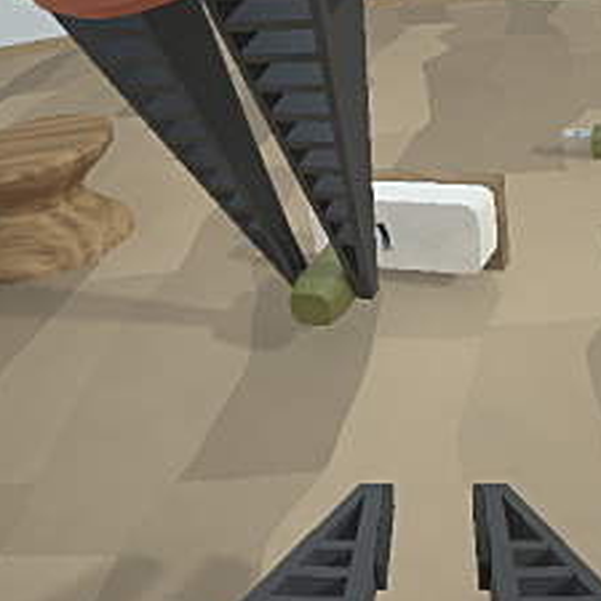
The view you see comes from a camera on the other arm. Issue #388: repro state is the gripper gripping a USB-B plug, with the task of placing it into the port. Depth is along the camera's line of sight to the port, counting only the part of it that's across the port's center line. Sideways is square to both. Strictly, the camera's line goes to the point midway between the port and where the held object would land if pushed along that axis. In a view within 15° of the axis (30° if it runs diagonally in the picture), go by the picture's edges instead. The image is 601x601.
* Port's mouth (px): (375,235)
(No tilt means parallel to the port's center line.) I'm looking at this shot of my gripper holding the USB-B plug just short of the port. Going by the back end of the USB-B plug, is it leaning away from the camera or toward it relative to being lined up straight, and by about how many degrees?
Away from the camera, 3°
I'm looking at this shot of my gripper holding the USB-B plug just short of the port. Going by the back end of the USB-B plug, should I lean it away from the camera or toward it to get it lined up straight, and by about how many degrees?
Toward the camera, 3°
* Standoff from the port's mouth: 8.8 mm
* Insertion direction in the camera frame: [0.35, -0.48, 0.81]
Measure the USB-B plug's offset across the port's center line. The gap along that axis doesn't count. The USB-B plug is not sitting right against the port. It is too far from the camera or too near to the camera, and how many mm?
Too near to the camera, by 4.8 mm.
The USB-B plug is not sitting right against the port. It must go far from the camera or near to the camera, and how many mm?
Far from the camera, by 4.8 mm.
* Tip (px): (369,235)
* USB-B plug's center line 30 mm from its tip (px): (326,289)
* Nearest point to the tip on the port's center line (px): (363,248)
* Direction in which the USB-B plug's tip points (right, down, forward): [0.33, -0.55, 0.77]
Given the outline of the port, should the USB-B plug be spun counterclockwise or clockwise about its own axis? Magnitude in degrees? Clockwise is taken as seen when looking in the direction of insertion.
Unclear from this view: somewhere between 15° clockwise and 14° counterclockwise. A closer look or another angle would help.
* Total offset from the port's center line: 5.0 mm
